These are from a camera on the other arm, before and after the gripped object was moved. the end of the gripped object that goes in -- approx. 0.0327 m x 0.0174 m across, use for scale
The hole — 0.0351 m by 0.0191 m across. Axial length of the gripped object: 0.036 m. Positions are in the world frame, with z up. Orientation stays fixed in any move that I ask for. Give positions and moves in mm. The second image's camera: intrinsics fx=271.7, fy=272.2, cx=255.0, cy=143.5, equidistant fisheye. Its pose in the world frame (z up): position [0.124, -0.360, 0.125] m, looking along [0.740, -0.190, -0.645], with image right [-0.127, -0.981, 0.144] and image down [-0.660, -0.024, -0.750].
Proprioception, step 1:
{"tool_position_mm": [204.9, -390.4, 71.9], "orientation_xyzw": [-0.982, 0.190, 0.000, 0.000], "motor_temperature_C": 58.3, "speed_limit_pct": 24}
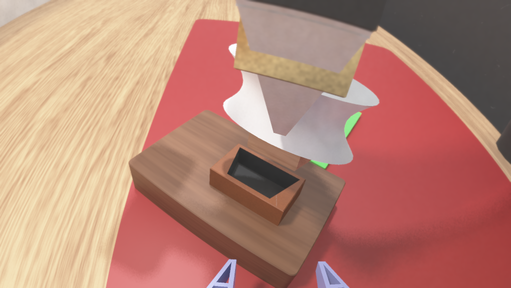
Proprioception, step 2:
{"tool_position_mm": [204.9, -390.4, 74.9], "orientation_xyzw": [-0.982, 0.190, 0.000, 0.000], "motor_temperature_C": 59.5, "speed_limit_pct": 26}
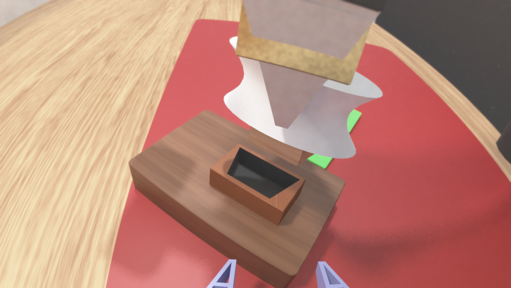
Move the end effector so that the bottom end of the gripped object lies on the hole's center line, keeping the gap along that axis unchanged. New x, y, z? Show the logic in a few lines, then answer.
Now at [204.9, -390.4, 74.9]
Move by [4.4, 5.2, 0.0]
x: 204.9 + 4.4 = 209.3
y: -390.4 + 5.2 = -385.2
z: 74.9 + 0.0 = 74.9
Answer: [209.3, -385.2, 74.9]

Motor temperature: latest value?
59.5 C
